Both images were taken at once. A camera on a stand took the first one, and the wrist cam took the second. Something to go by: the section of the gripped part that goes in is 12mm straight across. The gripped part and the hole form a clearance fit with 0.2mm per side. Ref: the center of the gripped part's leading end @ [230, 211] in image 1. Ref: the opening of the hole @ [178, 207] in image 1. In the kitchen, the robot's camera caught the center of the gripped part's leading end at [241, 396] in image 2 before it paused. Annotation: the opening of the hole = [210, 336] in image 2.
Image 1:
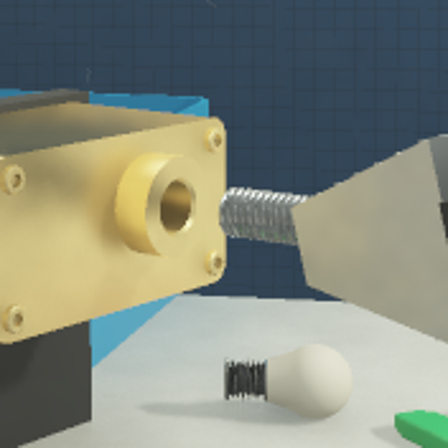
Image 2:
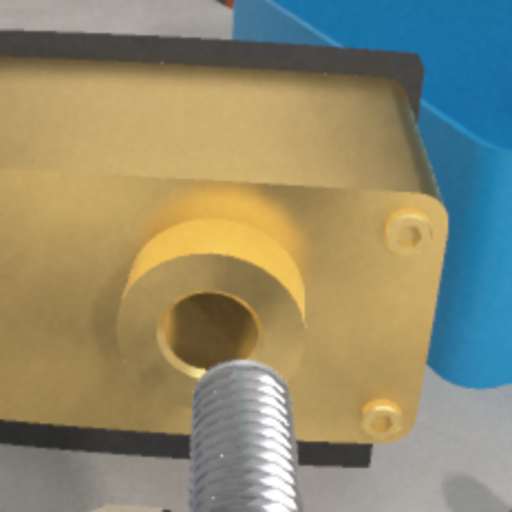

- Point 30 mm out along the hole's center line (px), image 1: [280, 223]
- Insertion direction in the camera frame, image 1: [-0.75, -0.05, 0.66]
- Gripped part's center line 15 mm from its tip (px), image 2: [244, 482]
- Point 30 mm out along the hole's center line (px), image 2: [191, 495]
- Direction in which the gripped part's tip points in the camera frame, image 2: [-0.10, -0.45, 0.89]
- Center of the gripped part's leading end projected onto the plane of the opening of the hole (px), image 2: [245, 339]
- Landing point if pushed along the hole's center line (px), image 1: [190, 205]

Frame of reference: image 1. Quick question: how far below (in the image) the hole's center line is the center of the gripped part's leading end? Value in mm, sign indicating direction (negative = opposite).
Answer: -1

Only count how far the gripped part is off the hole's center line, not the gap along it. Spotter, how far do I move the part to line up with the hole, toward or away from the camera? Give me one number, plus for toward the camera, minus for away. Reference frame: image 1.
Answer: +4 mm

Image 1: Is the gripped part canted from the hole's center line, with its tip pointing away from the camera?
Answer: No

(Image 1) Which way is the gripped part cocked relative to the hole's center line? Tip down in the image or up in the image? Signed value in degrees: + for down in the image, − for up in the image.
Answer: +1

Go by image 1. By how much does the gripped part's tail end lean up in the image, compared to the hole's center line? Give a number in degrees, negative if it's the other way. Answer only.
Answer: +1
